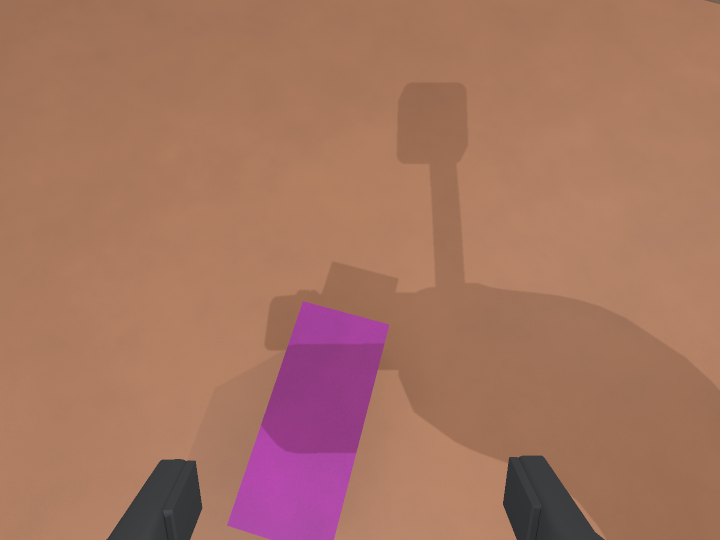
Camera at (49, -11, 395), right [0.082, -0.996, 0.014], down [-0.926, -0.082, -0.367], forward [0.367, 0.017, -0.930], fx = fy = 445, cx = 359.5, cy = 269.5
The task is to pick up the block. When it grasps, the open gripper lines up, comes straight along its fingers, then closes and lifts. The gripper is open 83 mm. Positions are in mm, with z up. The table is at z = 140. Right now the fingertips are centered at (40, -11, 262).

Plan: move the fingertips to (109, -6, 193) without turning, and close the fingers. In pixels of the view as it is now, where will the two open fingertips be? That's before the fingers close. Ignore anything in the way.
(266, 308) and (442, 307)

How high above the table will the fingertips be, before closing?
53 mm

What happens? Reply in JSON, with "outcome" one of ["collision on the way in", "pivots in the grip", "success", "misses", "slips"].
{"outcome": "success"}

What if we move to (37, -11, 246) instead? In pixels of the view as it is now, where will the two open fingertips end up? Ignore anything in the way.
(214, 490) and (489, 487)

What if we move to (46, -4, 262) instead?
(177, 456) and (478, 453)

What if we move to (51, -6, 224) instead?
(224, 439) and (455, 437)

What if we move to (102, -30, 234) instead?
(306, 300) and (523, 299)

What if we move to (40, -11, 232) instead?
(228, 476) and (476, 473)

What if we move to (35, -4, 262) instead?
(166, 502) and (476, 498)
